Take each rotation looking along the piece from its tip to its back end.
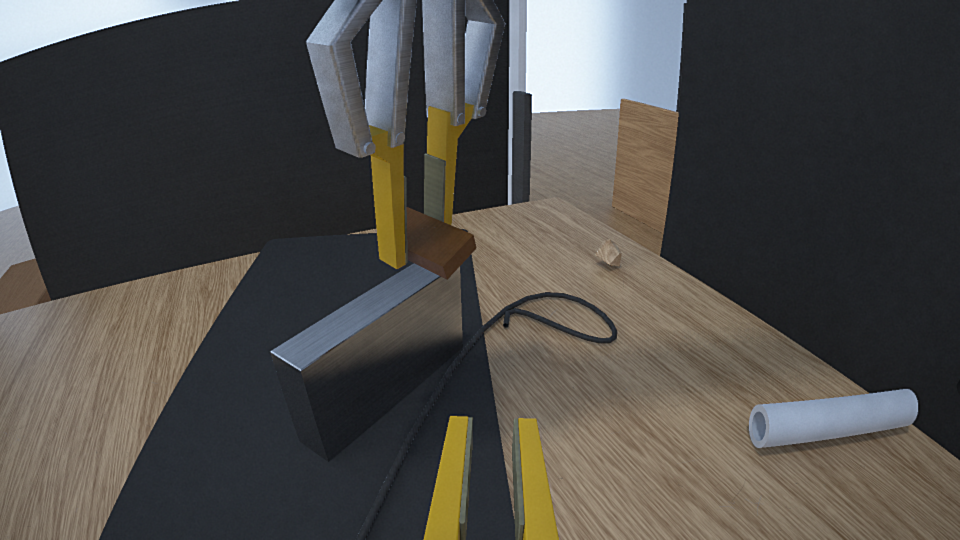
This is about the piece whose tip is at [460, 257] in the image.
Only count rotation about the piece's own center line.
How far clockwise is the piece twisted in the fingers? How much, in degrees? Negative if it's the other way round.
-18

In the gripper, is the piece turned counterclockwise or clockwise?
Counterclockwise
